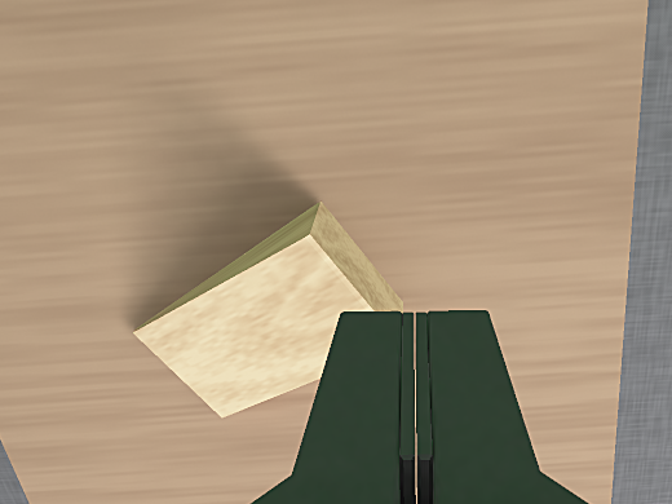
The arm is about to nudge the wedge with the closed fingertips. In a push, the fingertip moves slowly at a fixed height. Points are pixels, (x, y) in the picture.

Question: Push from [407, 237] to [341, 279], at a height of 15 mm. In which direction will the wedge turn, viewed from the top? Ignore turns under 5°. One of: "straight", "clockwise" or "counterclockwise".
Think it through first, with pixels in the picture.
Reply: In the picture, it goes mostly left.
The center of mass is at [289, 312]. Projected to the push's height, it's at [288, 317].
The push's line passes through the center of mass.
Pushing left, through the center of mass, slides it with almost no turn.
Answer: straight
